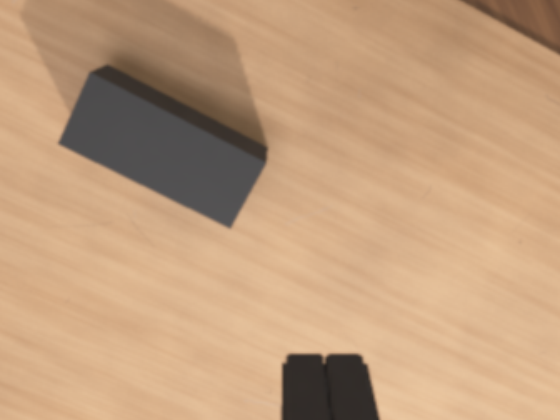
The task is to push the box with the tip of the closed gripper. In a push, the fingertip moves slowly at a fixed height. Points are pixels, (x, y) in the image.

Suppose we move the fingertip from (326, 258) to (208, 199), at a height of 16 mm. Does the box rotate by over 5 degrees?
Yes
